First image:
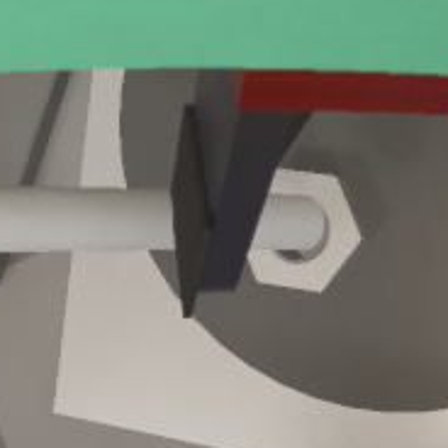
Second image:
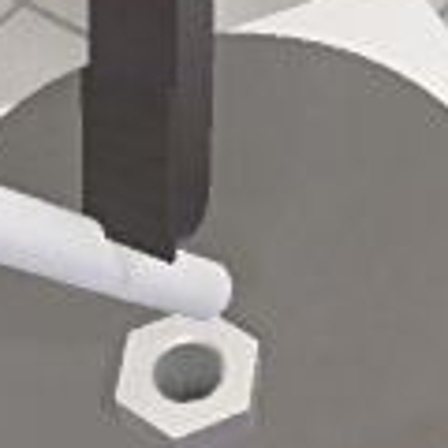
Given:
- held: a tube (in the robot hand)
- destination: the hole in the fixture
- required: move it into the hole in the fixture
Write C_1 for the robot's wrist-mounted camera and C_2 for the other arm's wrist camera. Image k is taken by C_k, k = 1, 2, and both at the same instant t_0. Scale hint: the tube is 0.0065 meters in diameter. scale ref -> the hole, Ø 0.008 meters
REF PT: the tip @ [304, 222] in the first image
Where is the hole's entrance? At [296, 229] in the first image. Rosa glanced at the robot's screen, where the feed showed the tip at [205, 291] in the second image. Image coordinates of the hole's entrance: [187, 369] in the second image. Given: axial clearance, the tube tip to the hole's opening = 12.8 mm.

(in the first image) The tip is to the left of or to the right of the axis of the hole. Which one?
right

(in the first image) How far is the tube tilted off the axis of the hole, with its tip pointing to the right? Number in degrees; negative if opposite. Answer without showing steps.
34

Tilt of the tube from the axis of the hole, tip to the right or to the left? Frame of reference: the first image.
right
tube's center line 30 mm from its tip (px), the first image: [88, 219]
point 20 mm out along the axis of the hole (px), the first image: [256, 221]
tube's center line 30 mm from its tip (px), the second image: [19, 231]
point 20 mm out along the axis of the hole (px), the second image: [166, 272]
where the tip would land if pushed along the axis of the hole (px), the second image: [216, 352]
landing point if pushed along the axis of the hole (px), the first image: [326, 227]

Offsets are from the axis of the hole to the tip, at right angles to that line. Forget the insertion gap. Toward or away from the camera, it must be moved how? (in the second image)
Toward the camera

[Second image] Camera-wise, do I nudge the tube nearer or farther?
nearer
